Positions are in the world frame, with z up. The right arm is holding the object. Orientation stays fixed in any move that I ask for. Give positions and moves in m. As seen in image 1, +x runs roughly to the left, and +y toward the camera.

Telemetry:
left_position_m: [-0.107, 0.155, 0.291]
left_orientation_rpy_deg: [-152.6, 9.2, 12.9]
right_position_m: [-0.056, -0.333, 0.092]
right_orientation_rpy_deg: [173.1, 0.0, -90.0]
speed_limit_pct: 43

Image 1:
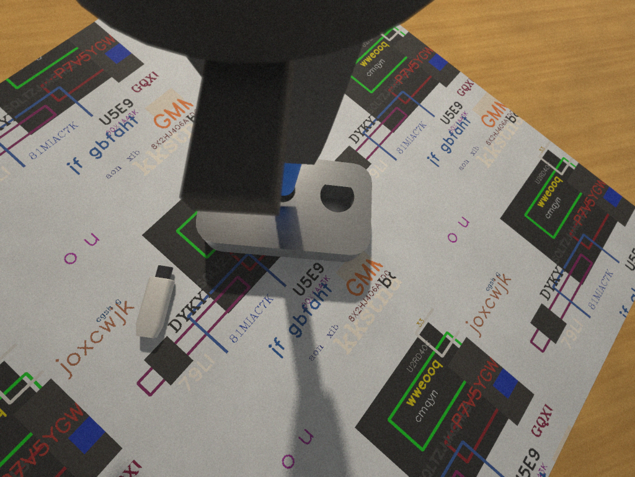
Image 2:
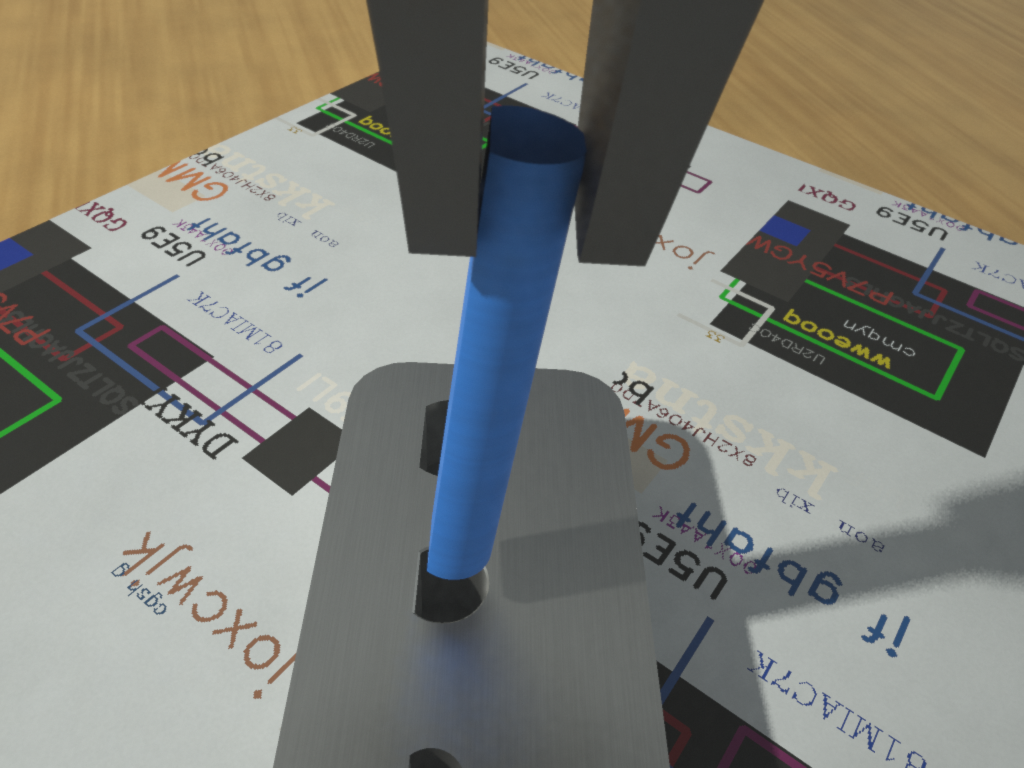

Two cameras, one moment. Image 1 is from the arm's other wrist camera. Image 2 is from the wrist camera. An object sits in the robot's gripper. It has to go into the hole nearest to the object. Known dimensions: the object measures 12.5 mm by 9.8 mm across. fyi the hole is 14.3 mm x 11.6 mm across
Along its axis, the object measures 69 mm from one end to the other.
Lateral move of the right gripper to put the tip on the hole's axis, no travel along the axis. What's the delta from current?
[0.000, -0.001, 0.000]
